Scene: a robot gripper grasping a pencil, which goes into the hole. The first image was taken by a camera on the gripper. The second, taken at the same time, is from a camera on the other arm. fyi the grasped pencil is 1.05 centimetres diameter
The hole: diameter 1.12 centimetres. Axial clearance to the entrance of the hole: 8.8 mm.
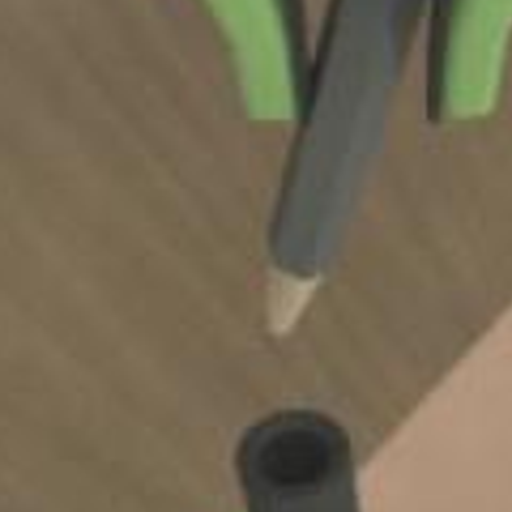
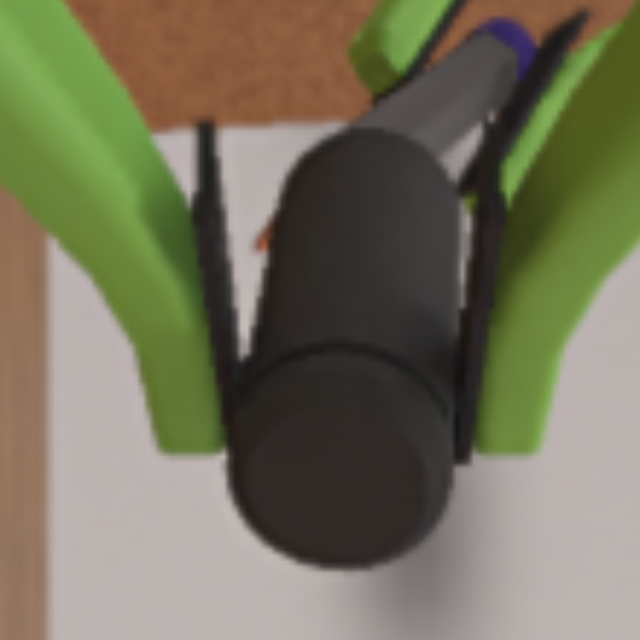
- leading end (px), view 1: x=271, y=349
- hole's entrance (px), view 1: x=292, y=453
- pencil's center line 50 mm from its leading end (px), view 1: x=339, y=124
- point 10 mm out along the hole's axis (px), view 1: x=285, y=412
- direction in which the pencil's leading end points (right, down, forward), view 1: [-0.24, 0.50, 0.83]
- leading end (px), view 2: x=256, y=248
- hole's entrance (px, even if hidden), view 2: x=369, y=221
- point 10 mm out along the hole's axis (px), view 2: x=374, y=176
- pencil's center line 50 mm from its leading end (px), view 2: x=415, y=125
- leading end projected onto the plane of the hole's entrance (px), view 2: x=247, y=289
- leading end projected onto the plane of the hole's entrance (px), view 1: x=278, y=385
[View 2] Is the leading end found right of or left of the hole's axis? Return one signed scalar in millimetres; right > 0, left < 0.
-10.6
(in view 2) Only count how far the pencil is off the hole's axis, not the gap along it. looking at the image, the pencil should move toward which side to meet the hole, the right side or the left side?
the right side
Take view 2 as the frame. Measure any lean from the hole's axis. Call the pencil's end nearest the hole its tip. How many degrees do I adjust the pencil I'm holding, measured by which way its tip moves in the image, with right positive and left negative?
18.4°
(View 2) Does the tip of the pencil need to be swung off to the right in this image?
Yes.
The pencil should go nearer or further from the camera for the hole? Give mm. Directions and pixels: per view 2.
Nearer, 9.3 mm.
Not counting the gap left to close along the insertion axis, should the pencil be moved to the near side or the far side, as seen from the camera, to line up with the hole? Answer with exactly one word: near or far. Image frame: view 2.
near
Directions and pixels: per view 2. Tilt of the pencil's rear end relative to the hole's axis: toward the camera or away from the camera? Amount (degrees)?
away, 4.5°
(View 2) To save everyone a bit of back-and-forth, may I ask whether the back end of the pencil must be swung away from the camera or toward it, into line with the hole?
Toward
